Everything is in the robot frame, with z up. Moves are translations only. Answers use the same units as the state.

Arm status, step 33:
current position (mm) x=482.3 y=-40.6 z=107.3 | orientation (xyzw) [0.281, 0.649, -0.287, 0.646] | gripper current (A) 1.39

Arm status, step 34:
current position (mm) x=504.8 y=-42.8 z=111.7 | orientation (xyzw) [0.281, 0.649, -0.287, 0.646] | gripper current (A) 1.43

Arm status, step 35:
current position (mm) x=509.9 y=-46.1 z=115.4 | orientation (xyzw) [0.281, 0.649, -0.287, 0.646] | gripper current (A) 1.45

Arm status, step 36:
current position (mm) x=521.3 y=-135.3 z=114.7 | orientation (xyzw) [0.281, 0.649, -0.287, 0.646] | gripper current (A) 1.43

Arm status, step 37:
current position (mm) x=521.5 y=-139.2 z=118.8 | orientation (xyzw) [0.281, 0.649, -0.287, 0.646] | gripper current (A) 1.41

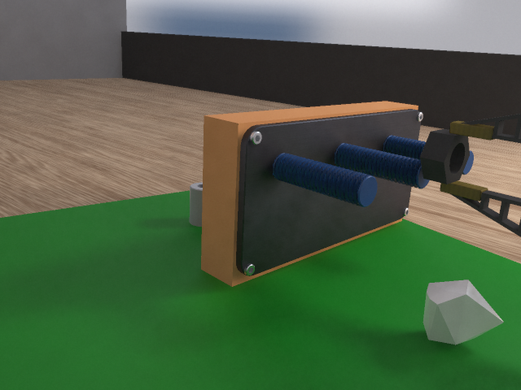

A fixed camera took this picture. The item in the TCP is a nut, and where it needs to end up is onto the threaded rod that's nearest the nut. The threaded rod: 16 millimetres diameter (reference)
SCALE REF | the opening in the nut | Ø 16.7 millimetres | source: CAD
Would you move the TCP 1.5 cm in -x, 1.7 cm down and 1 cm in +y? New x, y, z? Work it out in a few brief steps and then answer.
Now at x=521.5 y=-139.2 z=118.8
Move by x=-15.0 y=10.0 z=-17.0
x: 521.5 - 15.0 = 506.5
y: -139.2 + 10.0 = -129.2
z: 118.8 - 17.0 = 101.8
=> x=506.5 y=-129.2 z=101.8

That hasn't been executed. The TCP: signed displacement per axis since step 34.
x=16.7 y=-96.4 z=7.1
